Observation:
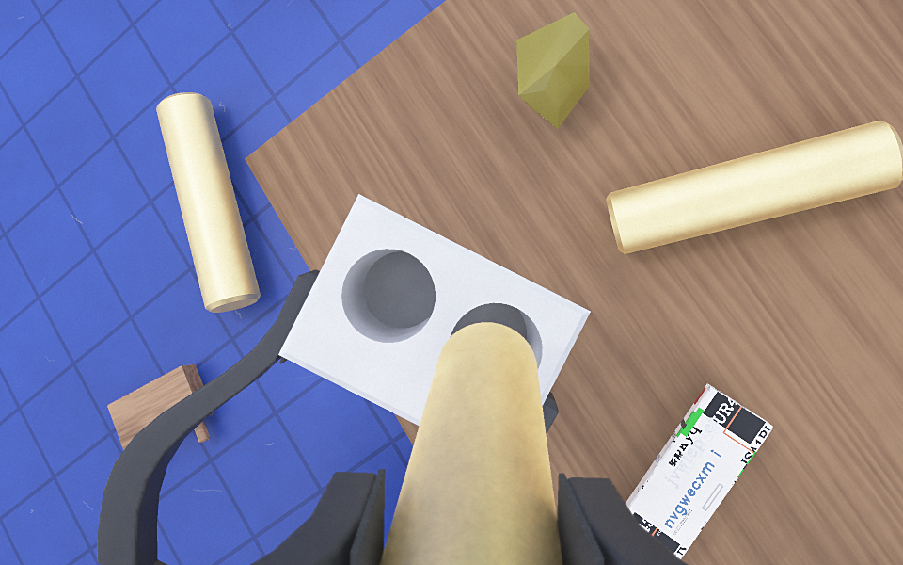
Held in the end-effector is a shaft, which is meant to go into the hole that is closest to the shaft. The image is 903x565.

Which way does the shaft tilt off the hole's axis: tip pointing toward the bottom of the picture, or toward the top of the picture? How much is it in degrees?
Up, 11.3 degrees
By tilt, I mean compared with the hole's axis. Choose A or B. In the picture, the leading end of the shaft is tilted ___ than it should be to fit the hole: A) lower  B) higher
B
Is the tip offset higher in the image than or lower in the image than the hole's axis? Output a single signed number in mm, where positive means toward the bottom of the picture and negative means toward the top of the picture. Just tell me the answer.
3
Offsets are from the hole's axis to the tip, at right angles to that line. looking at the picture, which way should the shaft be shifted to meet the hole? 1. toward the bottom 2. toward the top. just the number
2
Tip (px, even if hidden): (487, 367)
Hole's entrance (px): (495, 350)
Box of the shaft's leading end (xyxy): [445, 327, 528, 406]
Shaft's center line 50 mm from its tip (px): (480, 458)
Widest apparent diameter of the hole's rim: 94 px
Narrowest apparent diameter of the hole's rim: 93 px
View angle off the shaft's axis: 19.8 degrees
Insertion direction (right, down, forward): [0.01, -0.03, 1.00]
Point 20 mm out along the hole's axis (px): (499, 359)
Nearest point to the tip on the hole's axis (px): (498, 356)
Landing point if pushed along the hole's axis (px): (485, 360)
